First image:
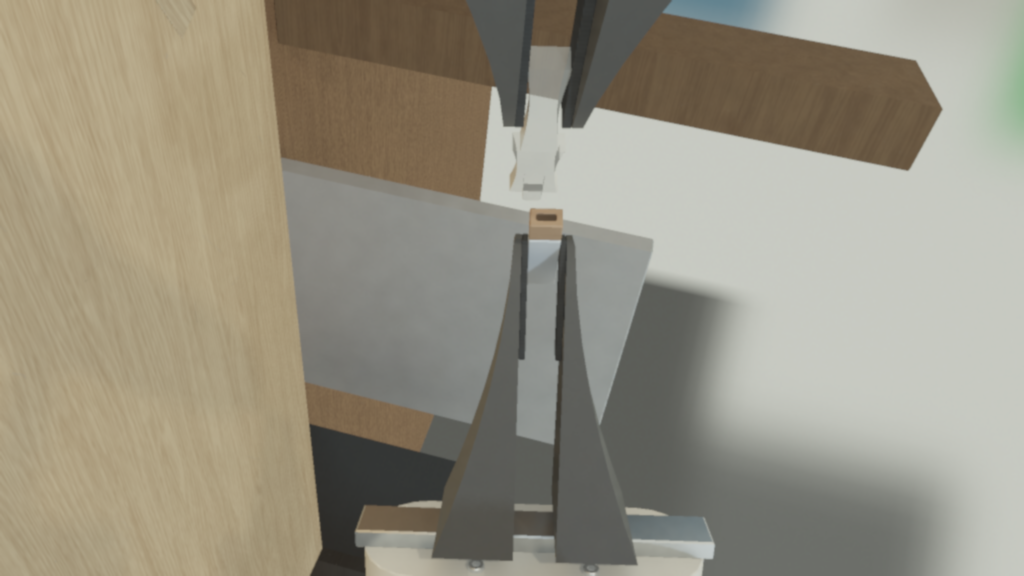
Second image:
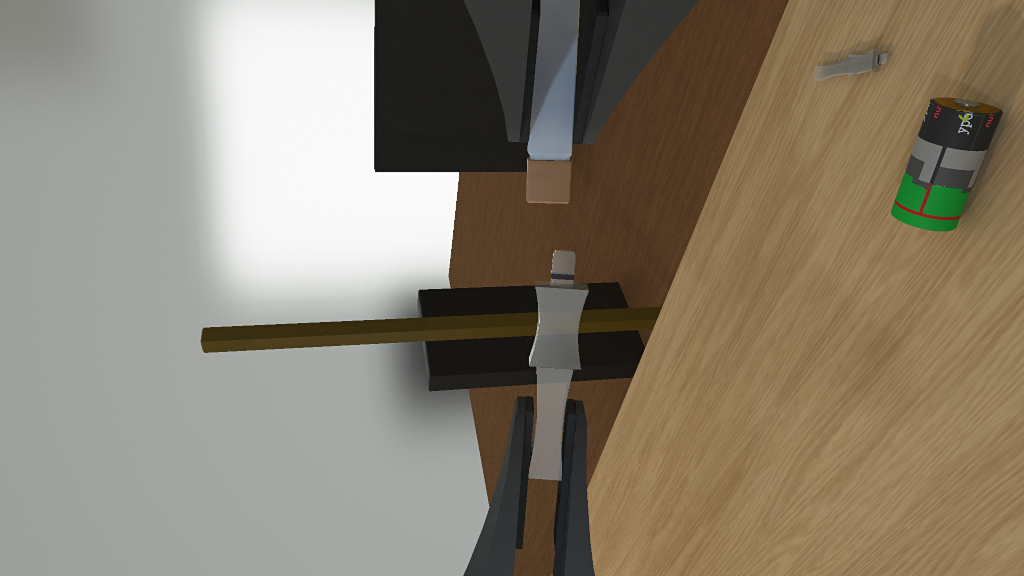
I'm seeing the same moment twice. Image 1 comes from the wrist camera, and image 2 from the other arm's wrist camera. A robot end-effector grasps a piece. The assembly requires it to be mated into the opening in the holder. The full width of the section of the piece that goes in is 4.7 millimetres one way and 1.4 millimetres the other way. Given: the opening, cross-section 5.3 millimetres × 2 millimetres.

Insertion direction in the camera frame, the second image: [0.03, -0.96, -0.28]
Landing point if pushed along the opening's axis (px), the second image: (567, 202)
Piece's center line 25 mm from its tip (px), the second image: (554, 363)
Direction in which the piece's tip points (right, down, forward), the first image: [-0.03, 0.36, 0.93]
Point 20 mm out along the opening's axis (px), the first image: (550, 178)
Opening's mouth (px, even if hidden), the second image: (547, 201)
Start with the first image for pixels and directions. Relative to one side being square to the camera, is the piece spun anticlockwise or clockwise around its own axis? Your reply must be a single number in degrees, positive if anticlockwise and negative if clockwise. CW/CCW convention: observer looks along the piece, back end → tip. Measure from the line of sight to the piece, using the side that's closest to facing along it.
+7
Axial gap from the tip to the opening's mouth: 10.1 mm
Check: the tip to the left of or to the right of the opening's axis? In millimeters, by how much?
4.0 mm left
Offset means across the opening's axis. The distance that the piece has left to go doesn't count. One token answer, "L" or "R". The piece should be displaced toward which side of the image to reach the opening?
R
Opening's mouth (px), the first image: (546, 217)
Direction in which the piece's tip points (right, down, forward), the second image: [0.07, -0.96, -0.29]
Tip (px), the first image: (531, 198)
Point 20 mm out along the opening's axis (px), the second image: (543, 296)
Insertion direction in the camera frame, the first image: [0.01, 0.35, 0.94]
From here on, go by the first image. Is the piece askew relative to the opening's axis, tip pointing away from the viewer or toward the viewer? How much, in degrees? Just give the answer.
1° toward
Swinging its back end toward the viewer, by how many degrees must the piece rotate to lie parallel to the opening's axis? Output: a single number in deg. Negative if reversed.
+1
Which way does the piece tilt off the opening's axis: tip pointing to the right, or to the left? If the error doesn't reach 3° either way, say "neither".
neither
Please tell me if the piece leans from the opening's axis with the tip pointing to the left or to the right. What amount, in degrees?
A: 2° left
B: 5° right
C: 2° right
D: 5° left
A
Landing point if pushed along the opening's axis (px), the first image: (530, 216)
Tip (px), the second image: (564, 250)
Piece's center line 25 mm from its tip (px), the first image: (538, 141)
